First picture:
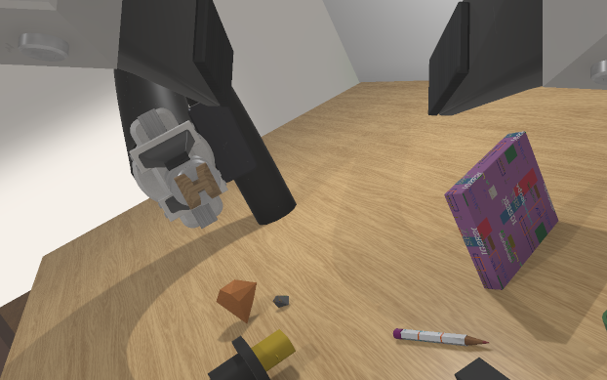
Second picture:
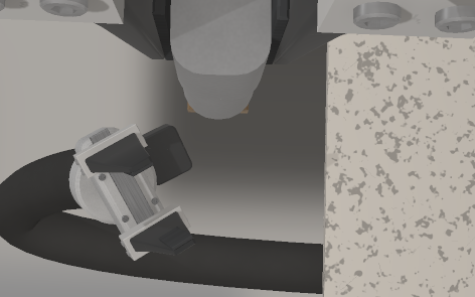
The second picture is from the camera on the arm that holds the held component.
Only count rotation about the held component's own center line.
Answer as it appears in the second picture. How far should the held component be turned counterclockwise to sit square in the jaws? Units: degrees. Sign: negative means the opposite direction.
-1.5
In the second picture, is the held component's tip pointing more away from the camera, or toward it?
Away
